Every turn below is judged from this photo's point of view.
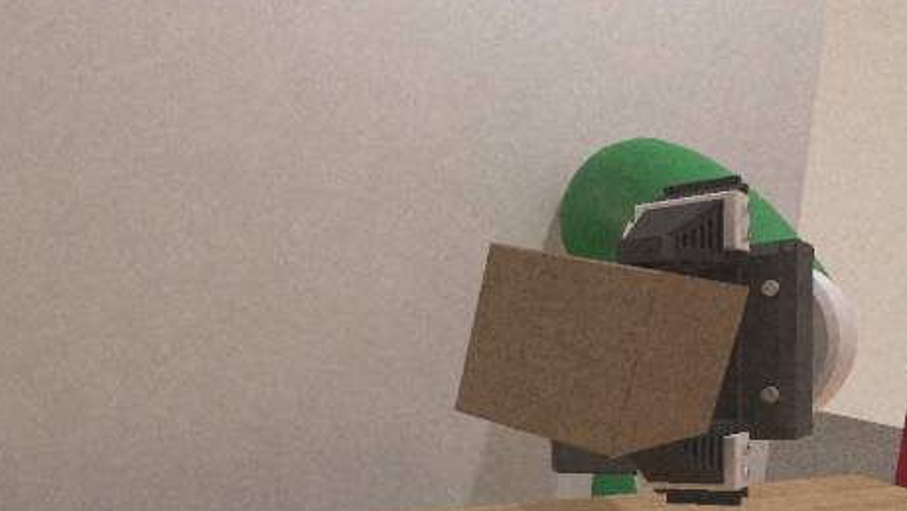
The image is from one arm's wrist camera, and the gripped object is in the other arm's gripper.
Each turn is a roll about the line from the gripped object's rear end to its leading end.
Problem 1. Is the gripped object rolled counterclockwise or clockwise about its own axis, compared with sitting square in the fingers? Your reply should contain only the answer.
clockwise
